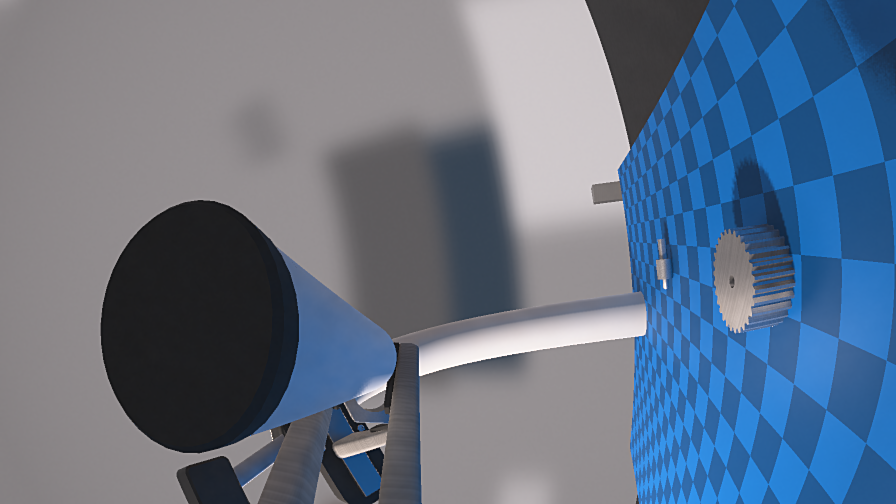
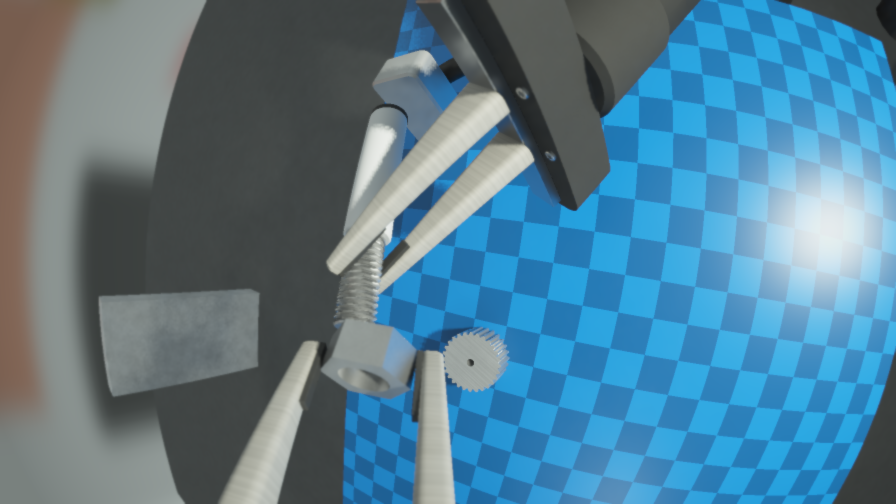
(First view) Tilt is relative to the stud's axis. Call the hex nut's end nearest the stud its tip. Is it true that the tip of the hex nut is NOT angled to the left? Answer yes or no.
yes

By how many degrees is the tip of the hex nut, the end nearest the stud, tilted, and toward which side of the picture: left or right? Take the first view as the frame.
19° to the right

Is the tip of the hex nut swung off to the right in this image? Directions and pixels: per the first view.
Yes.

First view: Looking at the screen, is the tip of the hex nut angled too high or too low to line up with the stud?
Too high

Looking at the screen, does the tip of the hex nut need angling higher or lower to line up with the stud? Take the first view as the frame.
Lower

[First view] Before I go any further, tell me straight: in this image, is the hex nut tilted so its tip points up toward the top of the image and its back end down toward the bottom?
Yes

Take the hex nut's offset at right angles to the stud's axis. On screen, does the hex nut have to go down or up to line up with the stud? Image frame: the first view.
Up

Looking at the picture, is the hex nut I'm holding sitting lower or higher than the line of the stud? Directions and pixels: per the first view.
lower

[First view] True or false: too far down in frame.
True

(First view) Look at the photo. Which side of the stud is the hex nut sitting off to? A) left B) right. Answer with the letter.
A

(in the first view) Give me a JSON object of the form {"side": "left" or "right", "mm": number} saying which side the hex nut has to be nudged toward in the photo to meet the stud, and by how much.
{"side": "right", "mm": 4}
